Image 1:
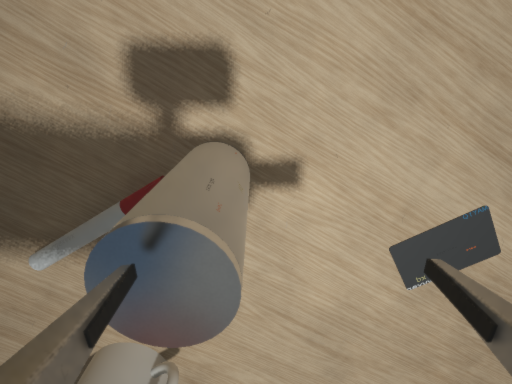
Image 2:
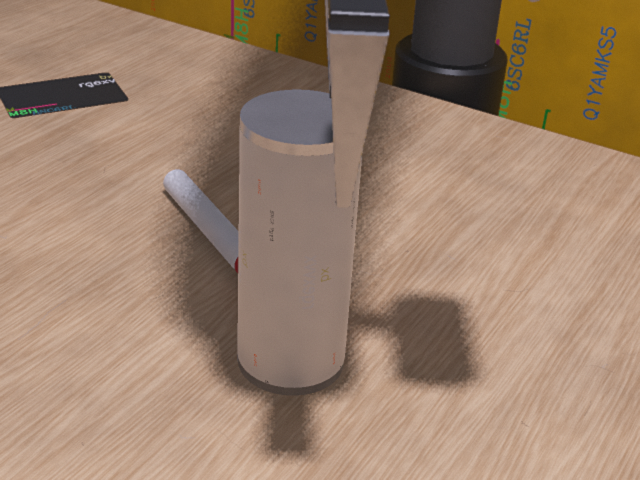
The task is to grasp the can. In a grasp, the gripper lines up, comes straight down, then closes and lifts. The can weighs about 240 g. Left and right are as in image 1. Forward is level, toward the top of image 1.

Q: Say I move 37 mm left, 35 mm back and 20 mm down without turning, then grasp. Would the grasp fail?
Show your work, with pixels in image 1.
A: Open fingertips: (79, 310) and (287, 307)
Their height above the table: 121 mm
Way in: clear.
The fingers overlap it by 13 mm from their tips.
They meet a corner or a slope.
That's too steep for friction to hold.
Answer: Yes.

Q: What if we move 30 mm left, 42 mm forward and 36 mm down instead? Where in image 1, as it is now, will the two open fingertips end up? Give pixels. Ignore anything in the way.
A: (79, 114) and (312, 108)

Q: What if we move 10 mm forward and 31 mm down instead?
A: (164, 199) and (385, 195)

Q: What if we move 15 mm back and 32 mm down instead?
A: (172, 252) and (374, 248)

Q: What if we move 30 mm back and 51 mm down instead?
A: (186, 256) and (354, 253)

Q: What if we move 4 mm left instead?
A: (123, 271) and (410, 266)
